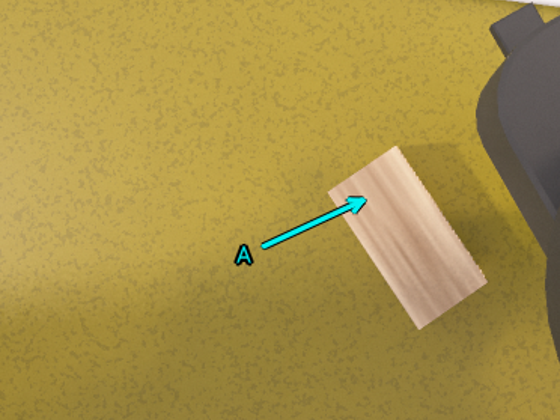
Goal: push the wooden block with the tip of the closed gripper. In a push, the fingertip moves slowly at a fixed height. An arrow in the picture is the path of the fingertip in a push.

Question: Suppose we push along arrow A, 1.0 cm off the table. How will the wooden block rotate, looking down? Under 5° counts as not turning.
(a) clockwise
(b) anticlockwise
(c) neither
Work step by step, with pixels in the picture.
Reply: The push goes from [263, 246] to [362, 200].
In the picture, it goes mostly right.
The center of mass is at [407, 233].
The push's line passes above the center of mass.
Pushing right, above the center of mass, turns it clockwise.
Answer: a
